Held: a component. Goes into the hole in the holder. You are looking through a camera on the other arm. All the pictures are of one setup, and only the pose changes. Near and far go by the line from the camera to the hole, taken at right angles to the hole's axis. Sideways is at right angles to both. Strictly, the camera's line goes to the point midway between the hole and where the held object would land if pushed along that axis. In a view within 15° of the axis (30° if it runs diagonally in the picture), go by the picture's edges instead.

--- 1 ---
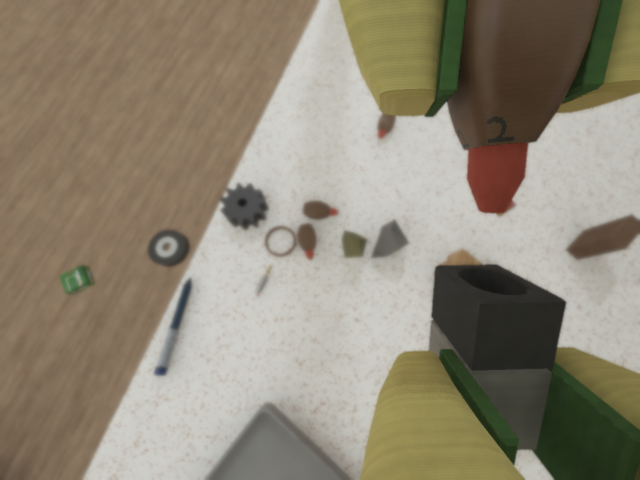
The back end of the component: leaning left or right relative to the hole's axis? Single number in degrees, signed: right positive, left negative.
-3
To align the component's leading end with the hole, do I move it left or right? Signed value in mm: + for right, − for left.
1.1
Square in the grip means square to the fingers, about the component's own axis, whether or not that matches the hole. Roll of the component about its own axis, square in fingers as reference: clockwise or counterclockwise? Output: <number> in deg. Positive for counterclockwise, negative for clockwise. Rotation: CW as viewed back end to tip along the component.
0

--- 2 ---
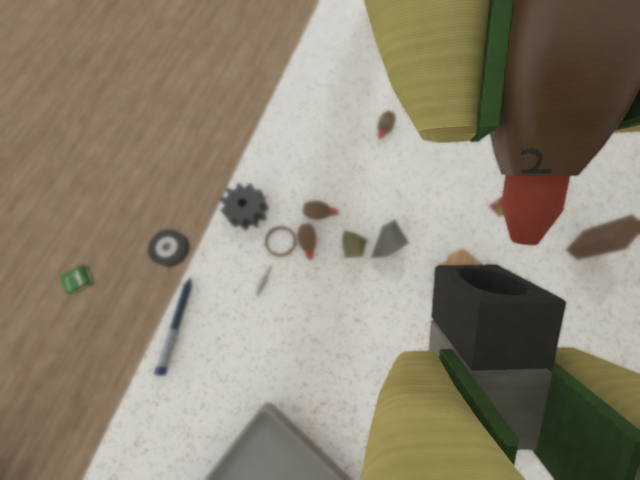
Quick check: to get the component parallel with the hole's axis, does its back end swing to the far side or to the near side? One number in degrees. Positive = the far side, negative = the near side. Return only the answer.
0
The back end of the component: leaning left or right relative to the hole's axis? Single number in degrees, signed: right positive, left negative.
1
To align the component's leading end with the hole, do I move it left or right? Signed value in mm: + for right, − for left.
-3.7
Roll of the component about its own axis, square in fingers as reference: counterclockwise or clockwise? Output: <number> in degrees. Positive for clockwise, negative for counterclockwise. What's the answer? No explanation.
0

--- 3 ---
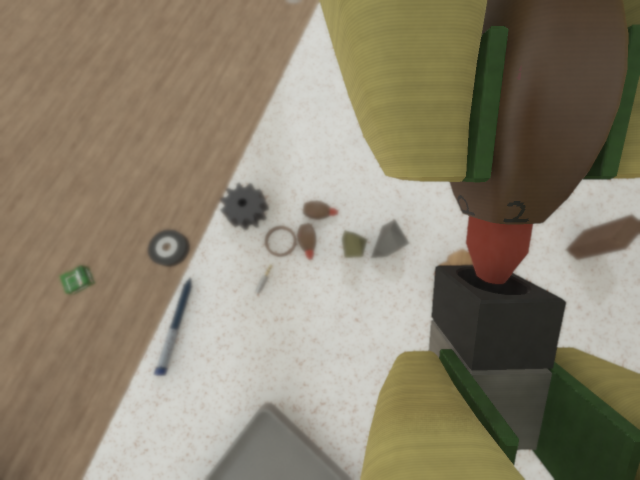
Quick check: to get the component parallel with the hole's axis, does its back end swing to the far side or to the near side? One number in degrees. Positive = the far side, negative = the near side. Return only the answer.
0
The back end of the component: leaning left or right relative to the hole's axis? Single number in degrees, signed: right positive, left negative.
0
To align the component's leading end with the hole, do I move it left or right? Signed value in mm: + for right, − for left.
0.0
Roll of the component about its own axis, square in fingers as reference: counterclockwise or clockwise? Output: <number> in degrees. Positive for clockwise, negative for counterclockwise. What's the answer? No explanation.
0

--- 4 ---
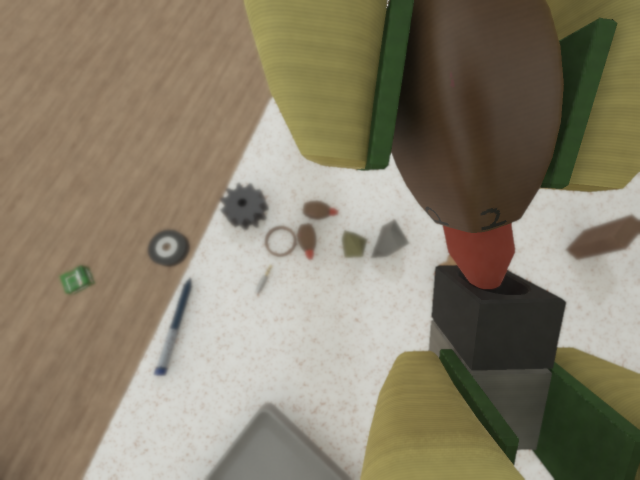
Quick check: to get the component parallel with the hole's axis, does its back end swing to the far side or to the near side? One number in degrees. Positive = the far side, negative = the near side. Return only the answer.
9
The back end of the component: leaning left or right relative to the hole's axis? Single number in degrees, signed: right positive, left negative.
-13
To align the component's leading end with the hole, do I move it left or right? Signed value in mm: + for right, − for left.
0.8
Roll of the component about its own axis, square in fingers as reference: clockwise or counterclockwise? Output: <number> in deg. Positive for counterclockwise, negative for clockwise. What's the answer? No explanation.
8

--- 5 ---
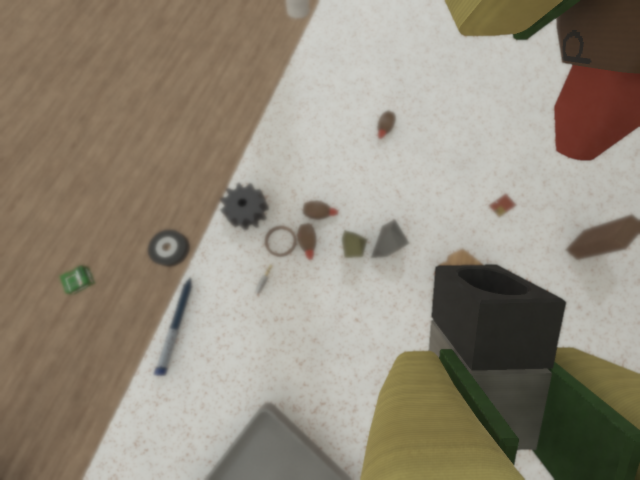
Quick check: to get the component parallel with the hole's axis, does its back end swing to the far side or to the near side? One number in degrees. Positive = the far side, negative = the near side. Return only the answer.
21
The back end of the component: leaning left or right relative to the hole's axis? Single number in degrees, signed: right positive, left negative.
14
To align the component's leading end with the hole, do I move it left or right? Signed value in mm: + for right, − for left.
-7.7

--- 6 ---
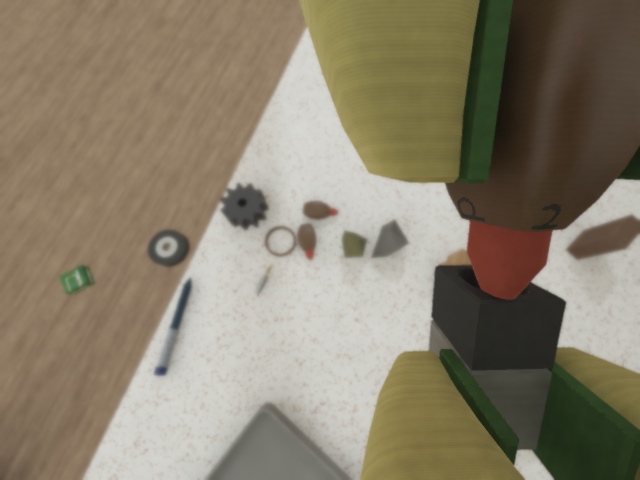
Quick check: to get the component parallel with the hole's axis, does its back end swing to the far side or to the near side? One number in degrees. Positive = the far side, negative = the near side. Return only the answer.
0
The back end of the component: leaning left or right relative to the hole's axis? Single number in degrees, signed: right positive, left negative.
0
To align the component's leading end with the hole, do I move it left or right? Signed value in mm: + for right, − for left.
-1.2
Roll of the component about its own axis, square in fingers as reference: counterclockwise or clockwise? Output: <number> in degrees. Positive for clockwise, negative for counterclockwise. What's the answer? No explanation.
-14

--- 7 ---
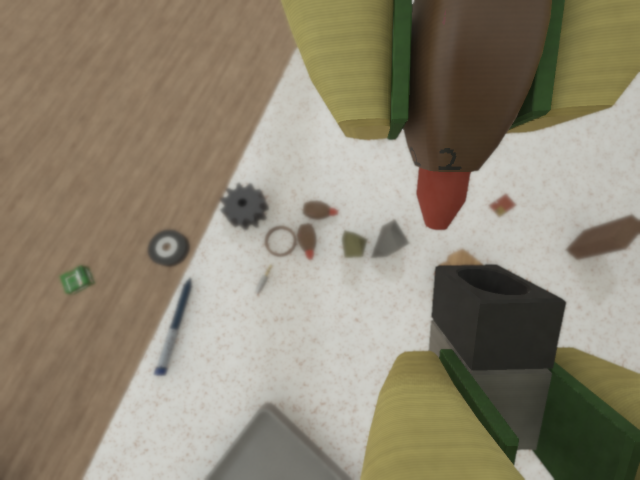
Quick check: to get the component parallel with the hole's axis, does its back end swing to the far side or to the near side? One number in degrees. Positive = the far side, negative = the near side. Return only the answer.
5
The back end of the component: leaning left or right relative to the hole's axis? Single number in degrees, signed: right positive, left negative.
3
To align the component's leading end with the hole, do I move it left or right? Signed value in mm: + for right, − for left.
9.3
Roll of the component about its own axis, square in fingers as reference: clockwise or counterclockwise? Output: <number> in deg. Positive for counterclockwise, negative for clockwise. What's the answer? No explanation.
9

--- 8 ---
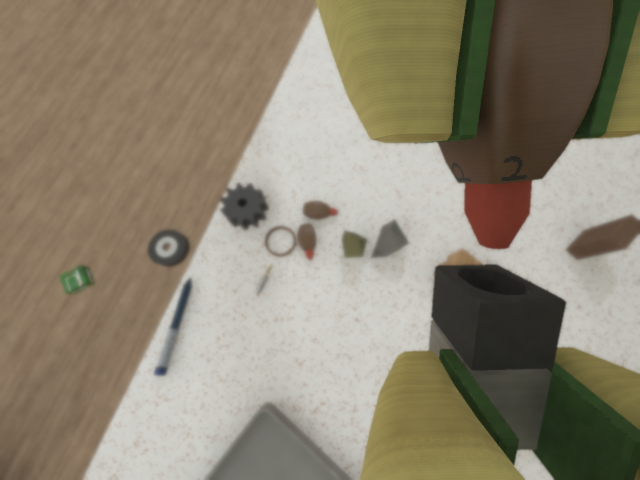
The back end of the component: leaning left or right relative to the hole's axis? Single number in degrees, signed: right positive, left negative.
-5
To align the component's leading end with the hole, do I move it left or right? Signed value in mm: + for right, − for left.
0.2
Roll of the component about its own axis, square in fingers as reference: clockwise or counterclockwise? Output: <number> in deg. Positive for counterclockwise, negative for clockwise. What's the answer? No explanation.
0
